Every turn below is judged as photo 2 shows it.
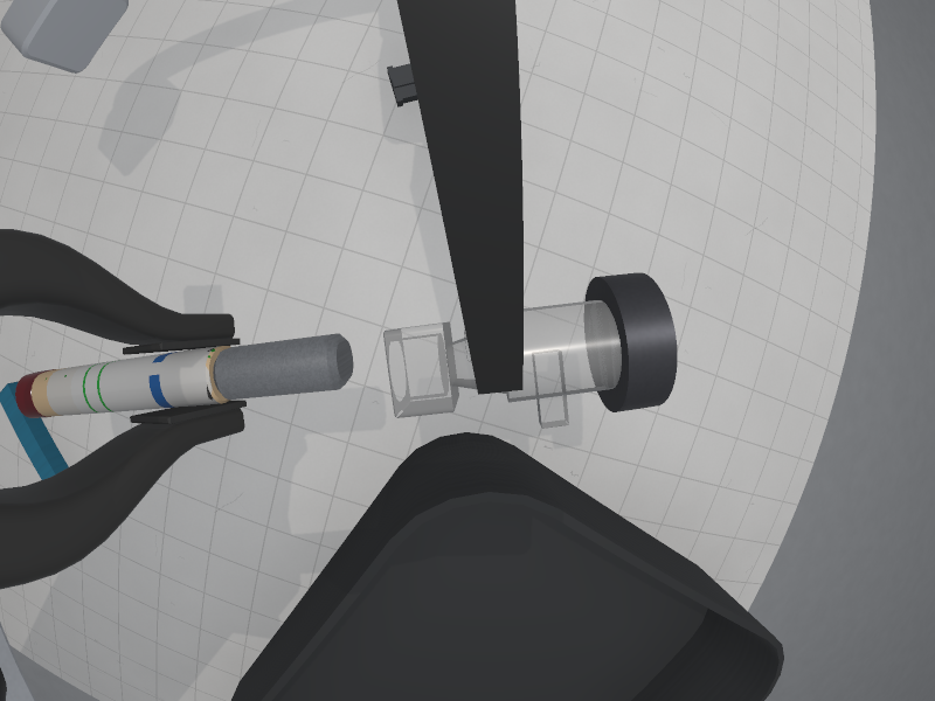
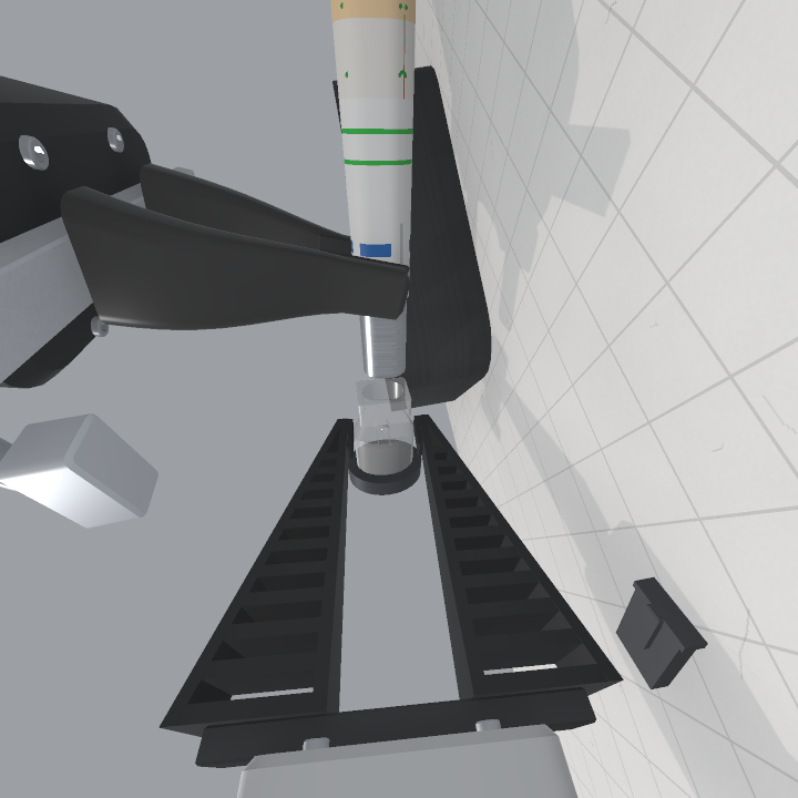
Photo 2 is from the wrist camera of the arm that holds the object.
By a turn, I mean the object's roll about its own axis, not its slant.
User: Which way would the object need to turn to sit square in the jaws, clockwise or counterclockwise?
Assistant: clockwise
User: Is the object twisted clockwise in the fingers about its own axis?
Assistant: no
